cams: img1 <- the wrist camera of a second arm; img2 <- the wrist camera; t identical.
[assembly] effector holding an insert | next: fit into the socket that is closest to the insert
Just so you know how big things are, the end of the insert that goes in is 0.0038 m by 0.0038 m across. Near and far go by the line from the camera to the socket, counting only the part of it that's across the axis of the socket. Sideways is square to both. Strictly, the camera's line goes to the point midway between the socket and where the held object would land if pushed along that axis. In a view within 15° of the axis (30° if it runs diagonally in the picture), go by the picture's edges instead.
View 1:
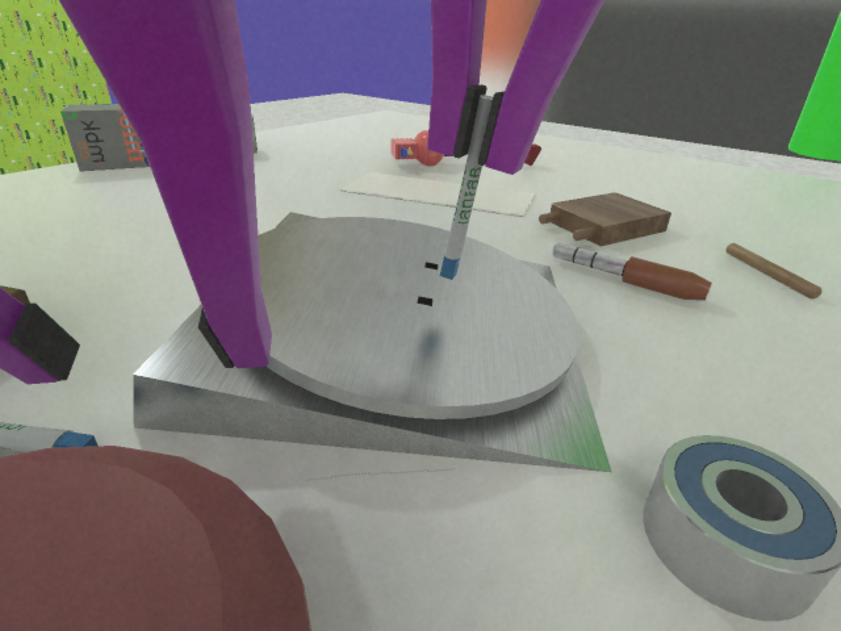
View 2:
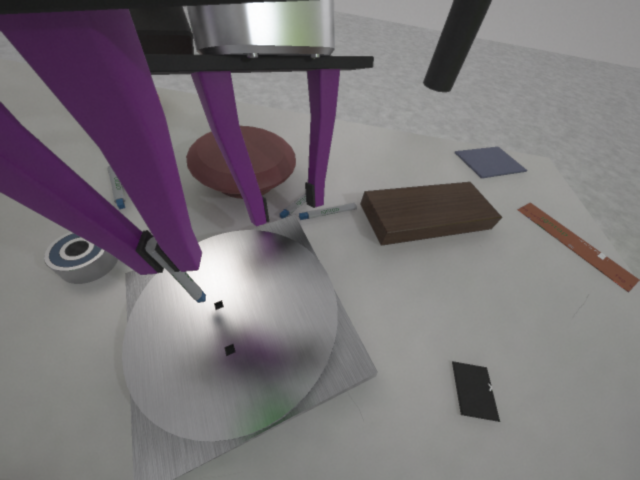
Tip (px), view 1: [447, 275]
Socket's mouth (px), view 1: [425, 301]
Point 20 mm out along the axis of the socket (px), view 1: [438, 239]
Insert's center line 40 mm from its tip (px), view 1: [482, 131]
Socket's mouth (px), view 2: [218, 305]
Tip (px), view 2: [202, 299]
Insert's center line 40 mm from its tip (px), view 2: [163, 256]
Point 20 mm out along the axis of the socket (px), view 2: [205, 288]
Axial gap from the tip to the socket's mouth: 0.0102 m
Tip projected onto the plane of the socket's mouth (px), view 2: [209, 306]
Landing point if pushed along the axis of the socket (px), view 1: [440, 306]
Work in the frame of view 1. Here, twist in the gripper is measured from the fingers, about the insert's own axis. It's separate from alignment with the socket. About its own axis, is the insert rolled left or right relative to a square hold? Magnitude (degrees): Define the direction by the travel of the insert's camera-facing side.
Hard to tell from this view: probably between 0.0 degrees and 36.0 degrees right. A closer look or another angle would help.
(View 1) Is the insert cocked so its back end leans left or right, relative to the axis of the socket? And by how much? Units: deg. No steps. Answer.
0.0 degrees
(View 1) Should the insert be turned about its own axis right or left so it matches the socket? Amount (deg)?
Can't tell exactly from this view: somewhere between 2.0 degrees left and 34.0 degrees right. I'd look again from closer, or from another side.
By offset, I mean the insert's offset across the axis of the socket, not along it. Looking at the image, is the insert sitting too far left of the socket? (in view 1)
No
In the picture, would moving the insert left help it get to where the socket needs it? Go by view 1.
Yes
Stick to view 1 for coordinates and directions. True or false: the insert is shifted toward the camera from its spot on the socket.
True
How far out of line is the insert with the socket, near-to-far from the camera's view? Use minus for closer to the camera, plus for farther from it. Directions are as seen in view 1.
-0.9 mm
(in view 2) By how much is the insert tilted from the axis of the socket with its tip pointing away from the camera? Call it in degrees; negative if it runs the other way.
0.2
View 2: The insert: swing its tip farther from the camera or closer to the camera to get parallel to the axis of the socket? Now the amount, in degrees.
Closer, 0.2 degrees
